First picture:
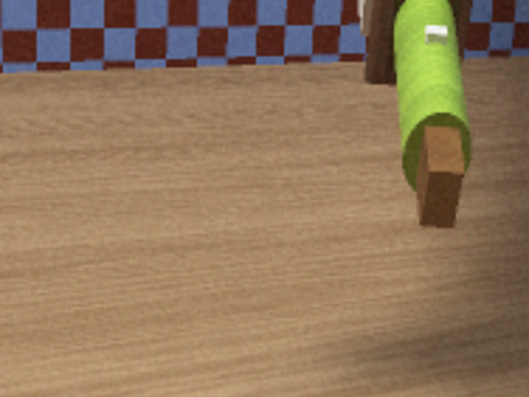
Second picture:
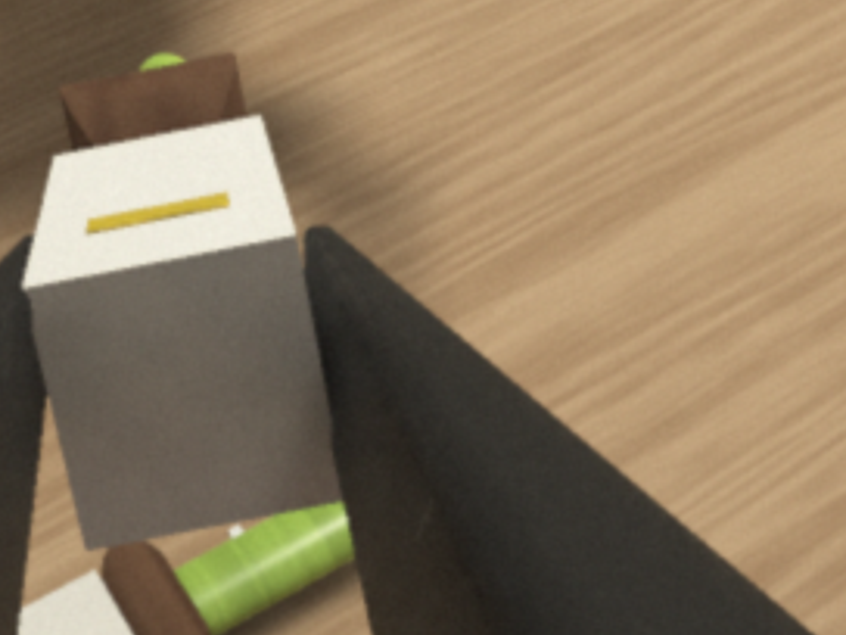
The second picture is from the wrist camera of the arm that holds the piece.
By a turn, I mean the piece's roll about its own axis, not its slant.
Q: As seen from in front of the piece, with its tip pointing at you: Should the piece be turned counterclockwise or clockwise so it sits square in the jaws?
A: counterclockwise
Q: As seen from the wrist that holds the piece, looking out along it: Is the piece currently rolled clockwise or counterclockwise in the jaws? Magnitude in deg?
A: 10° counterclockwise
